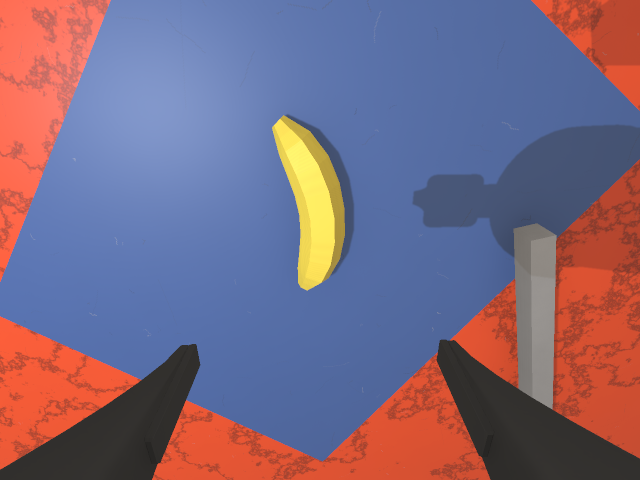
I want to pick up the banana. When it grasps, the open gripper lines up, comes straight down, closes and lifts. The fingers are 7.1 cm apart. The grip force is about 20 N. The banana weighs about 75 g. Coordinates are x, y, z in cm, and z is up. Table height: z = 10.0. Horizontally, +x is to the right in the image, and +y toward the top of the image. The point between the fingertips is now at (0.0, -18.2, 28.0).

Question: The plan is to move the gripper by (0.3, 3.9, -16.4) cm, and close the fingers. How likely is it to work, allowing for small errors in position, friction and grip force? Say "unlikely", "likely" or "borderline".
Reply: borderline

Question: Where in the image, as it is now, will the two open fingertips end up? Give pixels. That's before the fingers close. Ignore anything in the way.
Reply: (267, 139) and (372, 138)

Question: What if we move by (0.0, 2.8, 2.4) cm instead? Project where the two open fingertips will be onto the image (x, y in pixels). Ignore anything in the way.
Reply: (143, 326) and (494, 320)

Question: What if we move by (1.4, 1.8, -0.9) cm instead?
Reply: (245, 286) and (481, 282)

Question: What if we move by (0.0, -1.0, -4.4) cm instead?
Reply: (233, 299) and (400, 297)

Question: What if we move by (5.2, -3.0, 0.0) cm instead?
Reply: (368, 423) and (580, 418)

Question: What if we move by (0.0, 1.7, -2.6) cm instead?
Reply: (215, 262) and (419, 259)

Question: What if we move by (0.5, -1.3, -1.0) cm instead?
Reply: (227, 363) and (435, 359)

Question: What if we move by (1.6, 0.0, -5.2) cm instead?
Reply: (272, 269) and (435, 266)

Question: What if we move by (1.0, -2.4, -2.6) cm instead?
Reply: (253, 354) and (434, 351)
